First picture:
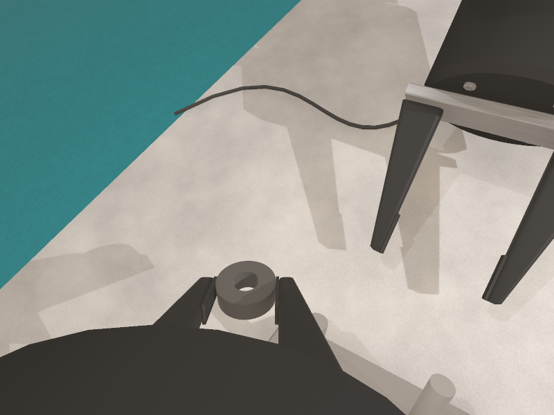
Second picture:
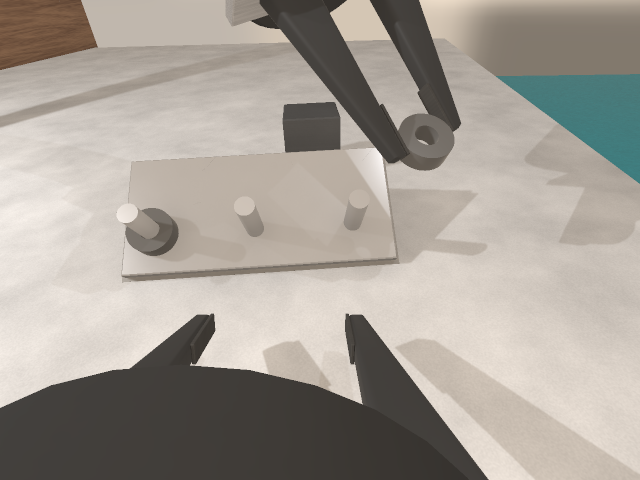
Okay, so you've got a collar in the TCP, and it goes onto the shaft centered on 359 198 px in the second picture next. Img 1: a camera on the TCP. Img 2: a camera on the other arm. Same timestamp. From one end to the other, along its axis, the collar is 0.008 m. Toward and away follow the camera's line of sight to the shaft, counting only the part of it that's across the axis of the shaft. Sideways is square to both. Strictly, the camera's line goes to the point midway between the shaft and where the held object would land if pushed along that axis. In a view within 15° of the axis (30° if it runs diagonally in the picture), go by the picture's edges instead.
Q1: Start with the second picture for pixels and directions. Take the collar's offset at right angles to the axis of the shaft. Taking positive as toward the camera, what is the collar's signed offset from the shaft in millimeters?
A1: -26.0 mm
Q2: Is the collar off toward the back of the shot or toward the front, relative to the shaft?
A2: Toward the back
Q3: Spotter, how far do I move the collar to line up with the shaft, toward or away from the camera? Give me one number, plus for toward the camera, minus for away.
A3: +26.0 mm
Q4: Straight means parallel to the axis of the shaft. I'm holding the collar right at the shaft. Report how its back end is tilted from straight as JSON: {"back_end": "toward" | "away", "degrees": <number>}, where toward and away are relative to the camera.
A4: {"back_end": "away", "degrees": 8.5}
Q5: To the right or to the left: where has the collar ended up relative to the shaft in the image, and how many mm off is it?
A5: To the right, 15.2 mm
